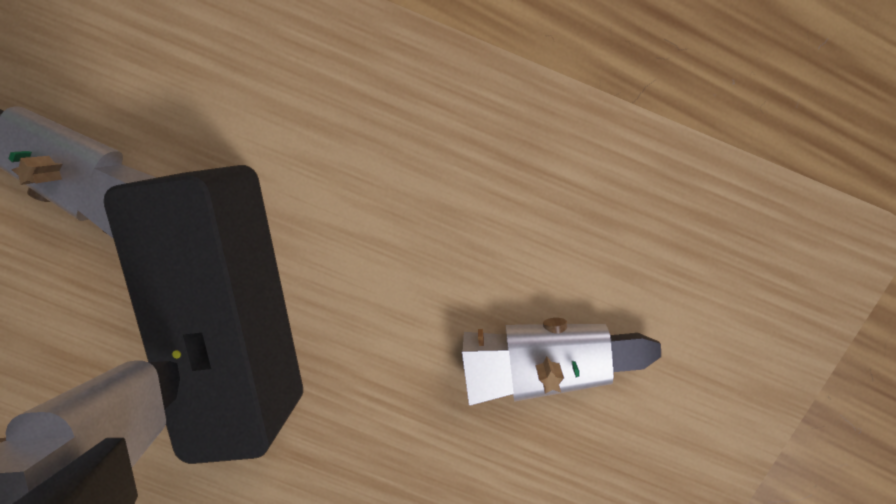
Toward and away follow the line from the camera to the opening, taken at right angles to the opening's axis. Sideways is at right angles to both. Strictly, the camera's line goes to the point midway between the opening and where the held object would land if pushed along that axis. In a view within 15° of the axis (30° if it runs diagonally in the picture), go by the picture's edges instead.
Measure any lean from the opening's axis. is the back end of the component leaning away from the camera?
no

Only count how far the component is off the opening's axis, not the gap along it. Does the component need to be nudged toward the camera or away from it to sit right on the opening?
Toward it

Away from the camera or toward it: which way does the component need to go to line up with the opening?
toward

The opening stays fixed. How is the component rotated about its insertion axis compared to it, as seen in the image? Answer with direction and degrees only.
clockwise 3 degrees
